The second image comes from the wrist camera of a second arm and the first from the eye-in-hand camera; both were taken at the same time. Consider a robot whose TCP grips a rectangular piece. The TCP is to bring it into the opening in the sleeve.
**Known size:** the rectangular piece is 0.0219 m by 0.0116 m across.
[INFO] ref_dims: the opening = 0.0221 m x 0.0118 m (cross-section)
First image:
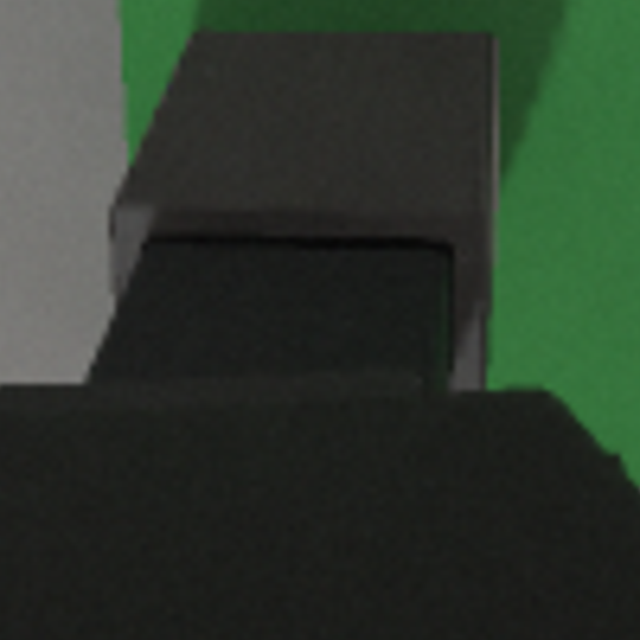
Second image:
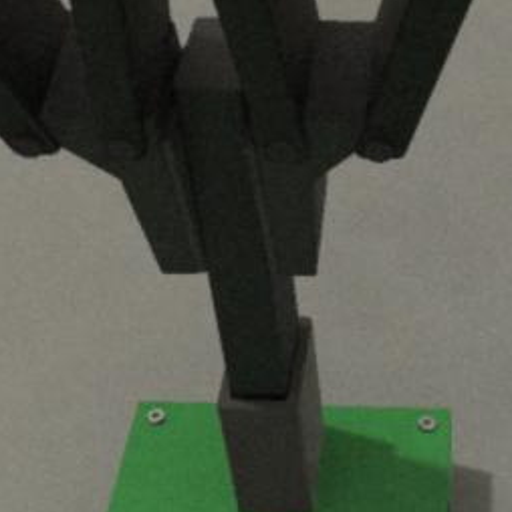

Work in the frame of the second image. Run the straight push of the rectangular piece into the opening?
Yes. It's lined up and straight, so guide it straight in.
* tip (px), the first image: (295, 321)
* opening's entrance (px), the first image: (298, 310)
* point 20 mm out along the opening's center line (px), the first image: (262, 456)
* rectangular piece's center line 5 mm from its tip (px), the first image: (286, 355)
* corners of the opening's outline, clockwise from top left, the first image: (140, 231), (455, 238), (454, 385), (148, 376)
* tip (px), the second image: (265, 354)
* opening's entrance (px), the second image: (265, 360)
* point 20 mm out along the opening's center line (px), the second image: (254, 288)
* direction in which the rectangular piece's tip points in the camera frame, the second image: [0.03, 0.71, 0.70]
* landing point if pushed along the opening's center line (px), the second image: (266, 360)
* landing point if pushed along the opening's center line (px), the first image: (298, 309)
